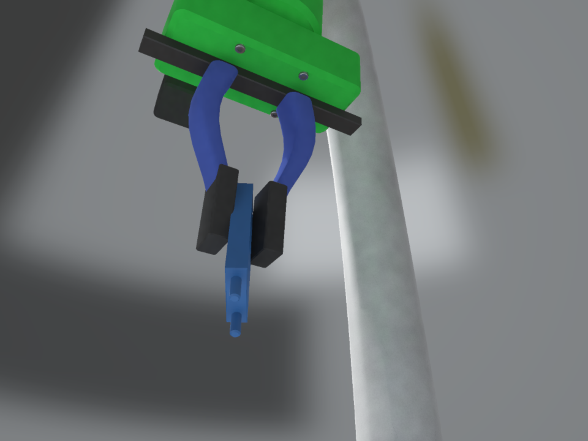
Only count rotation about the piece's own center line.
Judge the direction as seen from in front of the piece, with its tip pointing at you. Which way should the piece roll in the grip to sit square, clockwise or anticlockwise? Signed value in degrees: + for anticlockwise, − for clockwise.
-23

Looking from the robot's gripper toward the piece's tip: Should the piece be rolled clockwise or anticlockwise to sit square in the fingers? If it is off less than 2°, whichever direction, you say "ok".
Anticlockwise

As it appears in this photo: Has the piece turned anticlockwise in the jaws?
Yes

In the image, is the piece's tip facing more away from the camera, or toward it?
Toward

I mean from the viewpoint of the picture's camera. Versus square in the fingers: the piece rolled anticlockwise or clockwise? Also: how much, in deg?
Anticlockwise, 23°
